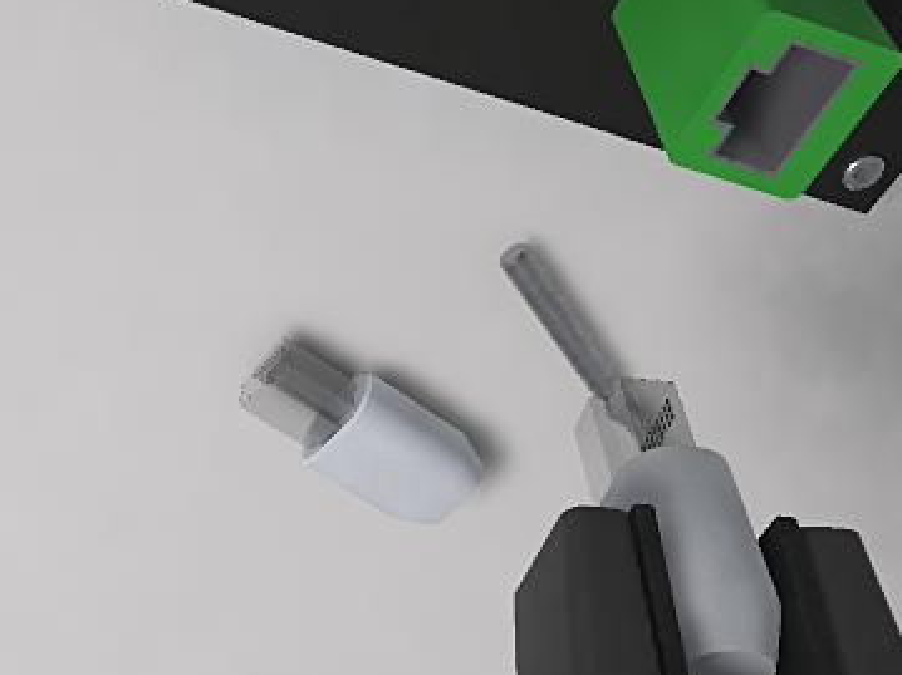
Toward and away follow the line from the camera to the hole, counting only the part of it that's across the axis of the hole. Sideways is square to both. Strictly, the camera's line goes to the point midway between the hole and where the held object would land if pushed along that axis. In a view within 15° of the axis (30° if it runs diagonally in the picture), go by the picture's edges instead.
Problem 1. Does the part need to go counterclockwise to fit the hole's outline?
No
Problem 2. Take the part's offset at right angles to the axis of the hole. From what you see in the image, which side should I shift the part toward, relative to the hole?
The right
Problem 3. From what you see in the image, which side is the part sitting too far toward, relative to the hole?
The left
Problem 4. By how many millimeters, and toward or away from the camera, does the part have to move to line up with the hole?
23.2 mm toward the camera.
